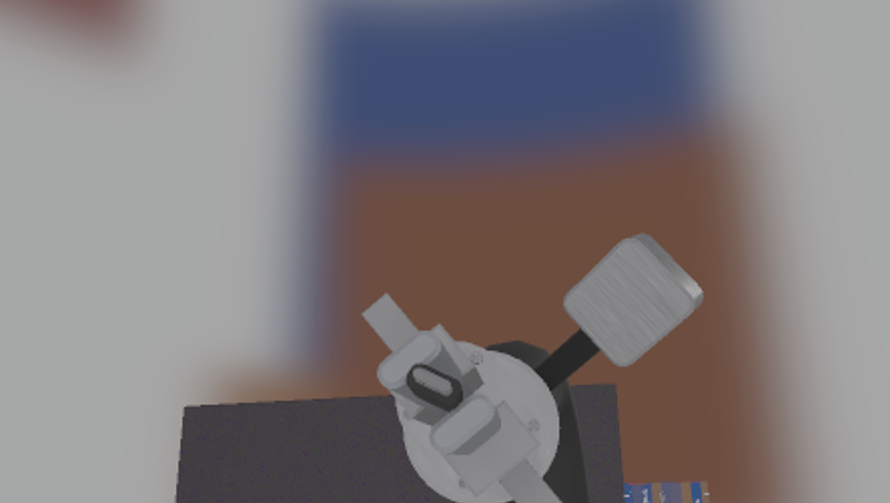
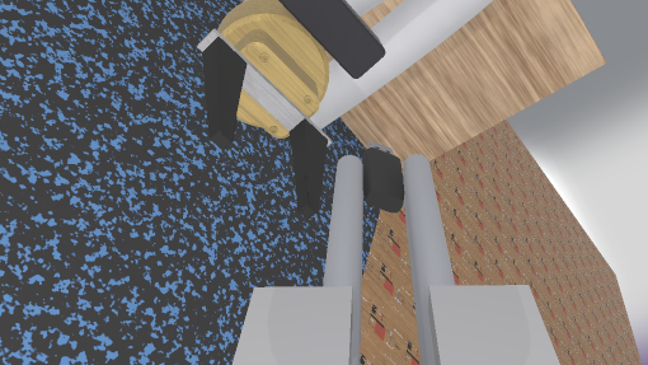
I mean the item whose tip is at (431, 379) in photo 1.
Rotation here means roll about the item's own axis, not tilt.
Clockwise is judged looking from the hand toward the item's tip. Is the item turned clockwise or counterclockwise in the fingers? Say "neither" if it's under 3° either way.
Clockwise
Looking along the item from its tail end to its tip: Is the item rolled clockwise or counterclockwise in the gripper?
Clockwise
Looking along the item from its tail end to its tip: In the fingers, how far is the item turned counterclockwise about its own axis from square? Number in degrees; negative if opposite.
-25
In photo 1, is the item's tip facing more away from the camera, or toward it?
Toward
